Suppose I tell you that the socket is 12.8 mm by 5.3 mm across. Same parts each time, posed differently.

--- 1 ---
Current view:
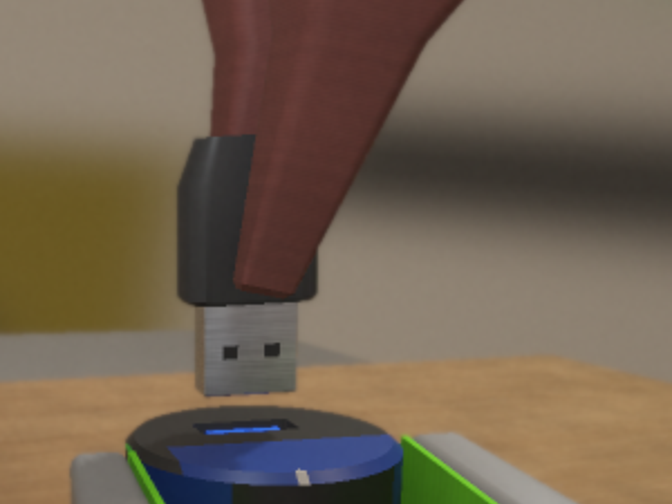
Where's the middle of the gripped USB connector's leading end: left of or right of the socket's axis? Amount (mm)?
0 mm
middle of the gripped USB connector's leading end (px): (245, 391)
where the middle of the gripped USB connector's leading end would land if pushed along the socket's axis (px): (244, 426)

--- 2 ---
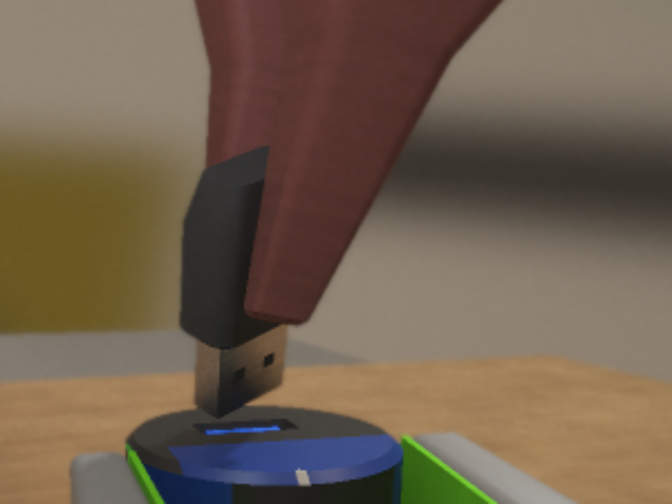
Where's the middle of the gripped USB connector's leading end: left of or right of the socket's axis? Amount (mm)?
left, 1 mm
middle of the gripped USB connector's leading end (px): (238, 395)
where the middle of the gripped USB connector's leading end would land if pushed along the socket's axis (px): (238, 421)

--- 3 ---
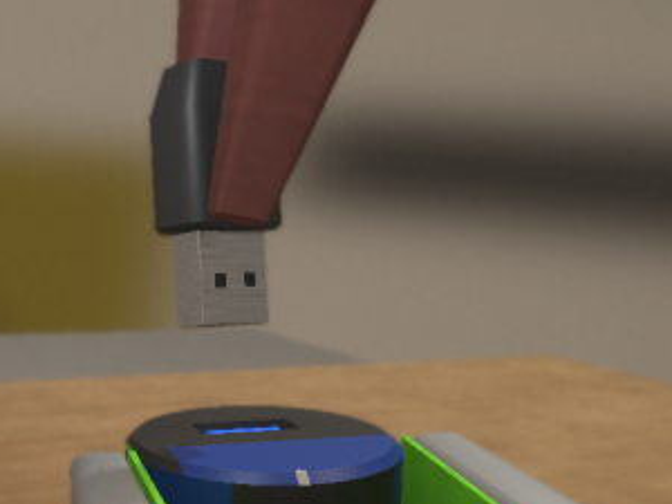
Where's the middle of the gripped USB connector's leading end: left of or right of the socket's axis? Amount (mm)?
left, 3 mm
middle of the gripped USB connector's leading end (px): (223, 326)
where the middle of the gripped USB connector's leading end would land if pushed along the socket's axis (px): (223, 430)

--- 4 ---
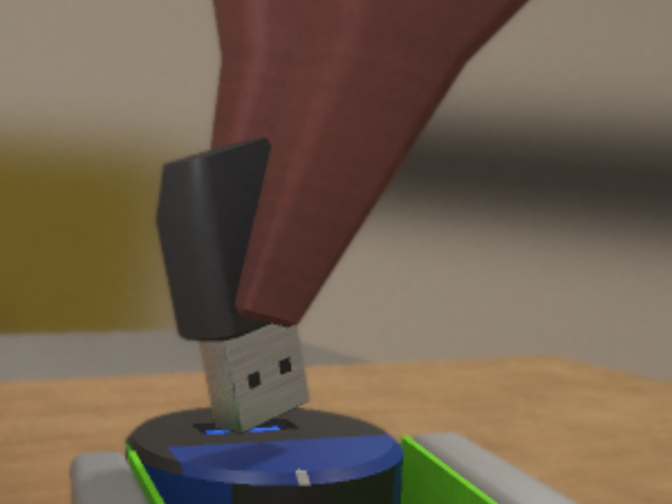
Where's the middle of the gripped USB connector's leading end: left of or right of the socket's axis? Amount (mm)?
right, 2 mm
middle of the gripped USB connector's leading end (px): (263, 415)
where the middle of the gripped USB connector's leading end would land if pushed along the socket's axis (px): (263, 444)

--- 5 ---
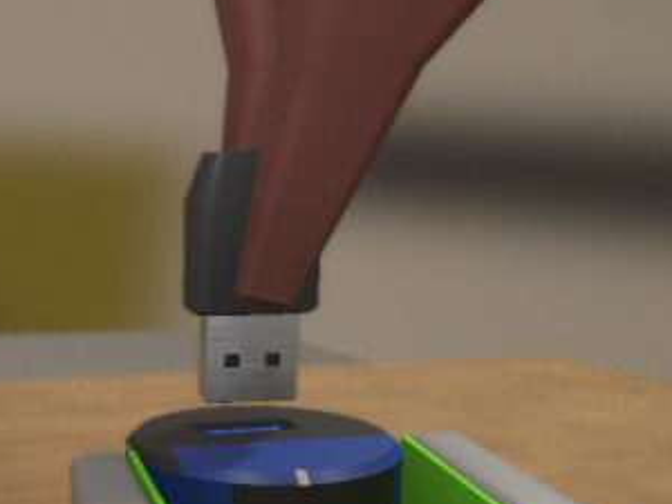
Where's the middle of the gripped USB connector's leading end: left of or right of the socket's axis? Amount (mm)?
0 mm
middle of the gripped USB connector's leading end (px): (246, 398)
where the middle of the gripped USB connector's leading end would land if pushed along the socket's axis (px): (246, 418)

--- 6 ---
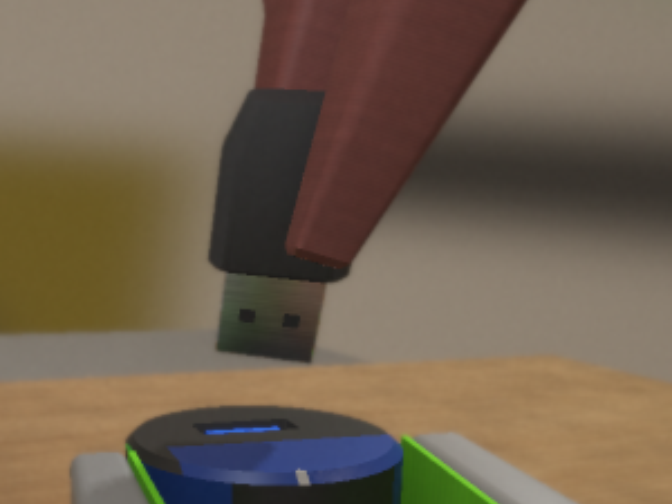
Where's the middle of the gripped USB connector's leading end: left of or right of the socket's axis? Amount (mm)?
right, 2 mm
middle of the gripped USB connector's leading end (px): (263, 350)
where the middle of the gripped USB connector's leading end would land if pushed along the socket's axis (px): (262, 424)

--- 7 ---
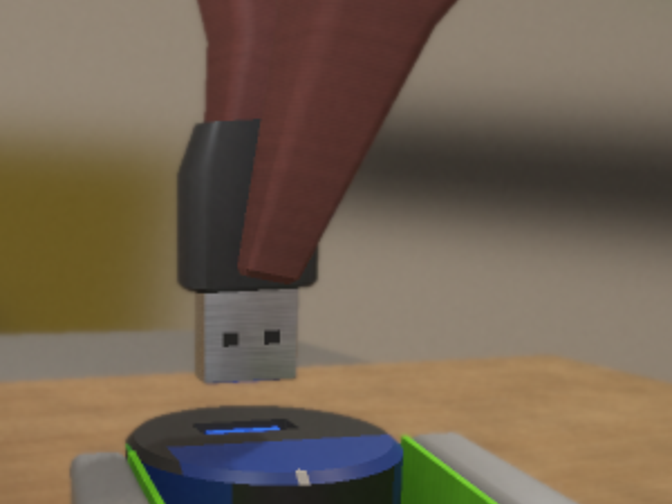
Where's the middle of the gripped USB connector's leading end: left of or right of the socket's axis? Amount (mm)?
0 mm
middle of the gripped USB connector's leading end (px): (245, 378)
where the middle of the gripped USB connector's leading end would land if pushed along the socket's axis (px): (244, 426)

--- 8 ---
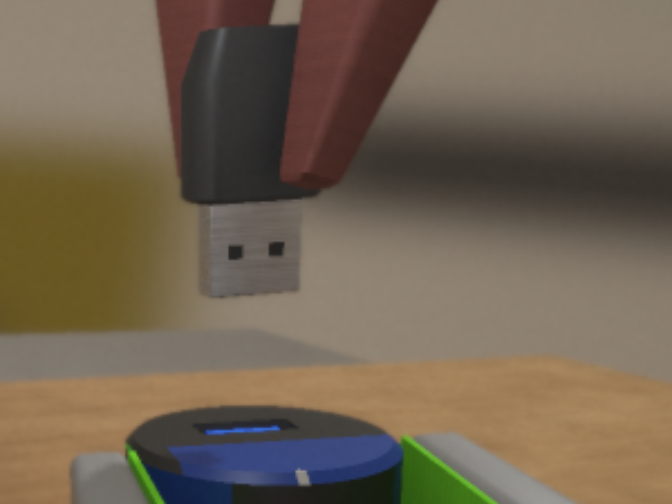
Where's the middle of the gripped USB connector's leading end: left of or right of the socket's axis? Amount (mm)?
0 mm
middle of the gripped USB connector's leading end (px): (248, 292)
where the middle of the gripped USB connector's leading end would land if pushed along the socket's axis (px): (246, 422)
